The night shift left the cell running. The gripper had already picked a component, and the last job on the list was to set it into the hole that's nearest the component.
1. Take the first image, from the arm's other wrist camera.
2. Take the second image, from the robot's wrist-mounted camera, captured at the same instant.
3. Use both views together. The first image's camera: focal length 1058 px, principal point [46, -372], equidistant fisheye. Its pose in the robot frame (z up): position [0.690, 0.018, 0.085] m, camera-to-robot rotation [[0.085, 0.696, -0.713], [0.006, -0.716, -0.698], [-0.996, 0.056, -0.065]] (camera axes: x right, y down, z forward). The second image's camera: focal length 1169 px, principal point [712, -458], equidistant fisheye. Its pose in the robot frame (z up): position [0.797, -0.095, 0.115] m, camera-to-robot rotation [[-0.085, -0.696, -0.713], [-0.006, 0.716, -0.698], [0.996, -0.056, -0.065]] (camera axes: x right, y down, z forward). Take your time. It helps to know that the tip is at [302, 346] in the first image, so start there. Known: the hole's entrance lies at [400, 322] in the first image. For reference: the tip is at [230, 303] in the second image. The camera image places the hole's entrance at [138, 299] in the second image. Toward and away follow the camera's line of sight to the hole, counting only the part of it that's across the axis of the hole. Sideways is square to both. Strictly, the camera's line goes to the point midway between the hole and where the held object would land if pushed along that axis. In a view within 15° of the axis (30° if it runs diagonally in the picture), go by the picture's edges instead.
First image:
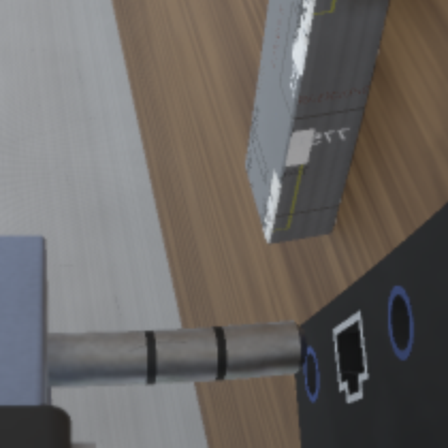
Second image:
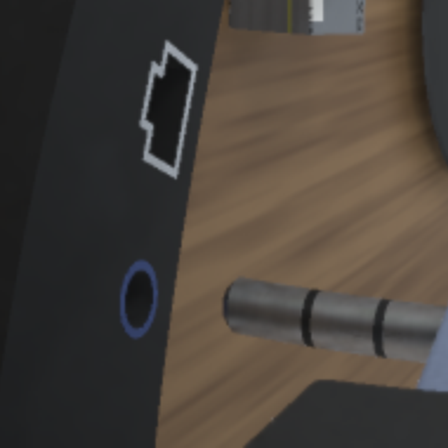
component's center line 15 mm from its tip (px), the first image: [167, 356]
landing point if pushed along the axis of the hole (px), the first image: [397, 334]
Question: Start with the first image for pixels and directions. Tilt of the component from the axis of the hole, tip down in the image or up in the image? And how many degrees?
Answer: 0°
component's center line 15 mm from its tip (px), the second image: [367, 326]
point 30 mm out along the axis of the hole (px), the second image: [405, 343]
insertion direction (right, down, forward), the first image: [1.00, 0.00, 0.01]
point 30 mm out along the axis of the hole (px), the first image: [132, 347]
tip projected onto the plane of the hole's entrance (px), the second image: [136, 285]
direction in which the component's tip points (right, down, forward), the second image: [-1.00, -0.01, 0.01]
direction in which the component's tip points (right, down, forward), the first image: [1.00, 0.01, 0.01]
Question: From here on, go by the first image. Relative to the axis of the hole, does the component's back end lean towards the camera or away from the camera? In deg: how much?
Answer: 1° towards
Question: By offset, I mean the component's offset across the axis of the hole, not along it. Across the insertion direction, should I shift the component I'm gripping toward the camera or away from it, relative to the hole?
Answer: I should shift it toward the camera.
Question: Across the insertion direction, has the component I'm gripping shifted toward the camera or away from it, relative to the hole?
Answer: It has shifted away from the camera.
